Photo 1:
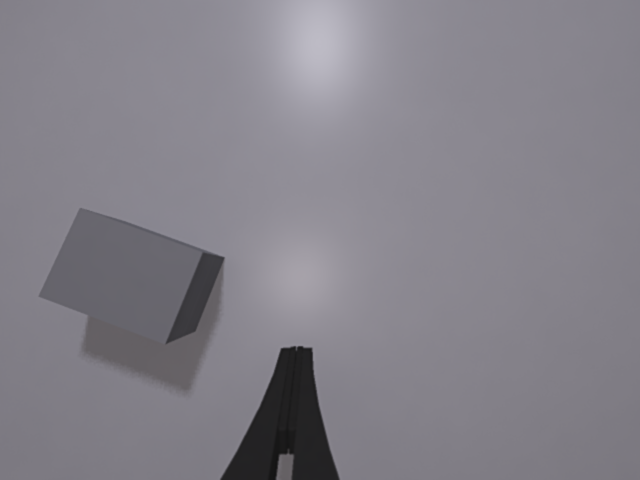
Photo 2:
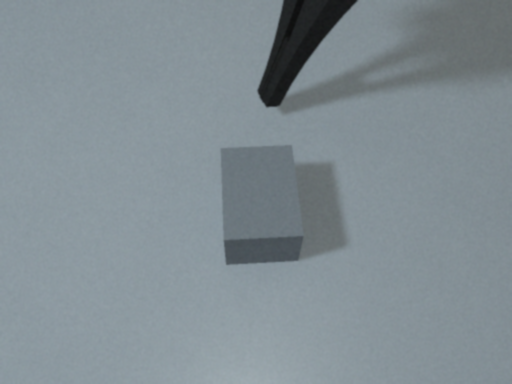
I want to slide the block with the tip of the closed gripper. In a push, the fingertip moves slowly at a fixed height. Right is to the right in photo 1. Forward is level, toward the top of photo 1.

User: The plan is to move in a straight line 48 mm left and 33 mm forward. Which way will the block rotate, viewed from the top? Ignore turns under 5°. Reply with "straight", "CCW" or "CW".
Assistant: CCW

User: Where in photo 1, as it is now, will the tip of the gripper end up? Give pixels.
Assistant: (167, 263)

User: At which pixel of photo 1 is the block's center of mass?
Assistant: (142, 274)

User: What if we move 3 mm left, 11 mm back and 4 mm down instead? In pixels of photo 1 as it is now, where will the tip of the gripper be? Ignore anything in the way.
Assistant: (289, 384)

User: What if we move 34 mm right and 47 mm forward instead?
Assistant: (388, 225)

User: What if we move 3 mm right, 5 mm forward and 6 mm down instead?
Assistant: (306, 338)
